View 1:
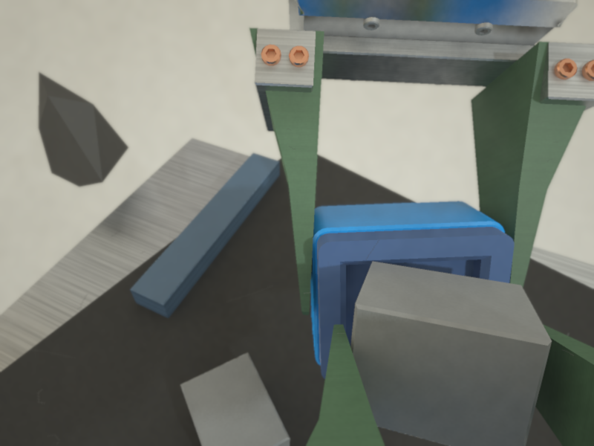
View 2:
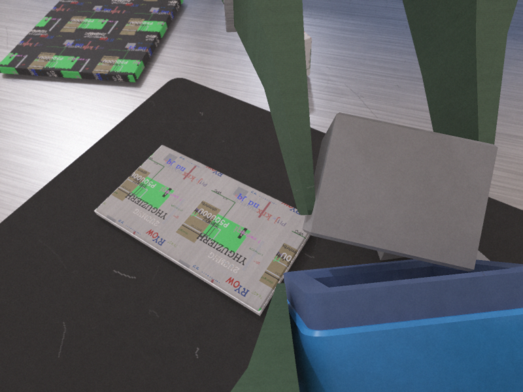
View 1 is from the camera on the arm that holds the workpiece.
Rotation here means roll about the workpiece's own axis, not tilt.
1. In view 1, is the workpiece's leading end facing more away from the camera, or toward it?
Away

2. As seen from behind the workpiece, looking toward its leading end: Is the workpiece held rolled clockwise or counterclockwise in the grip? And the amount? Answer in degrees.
6° clockwise
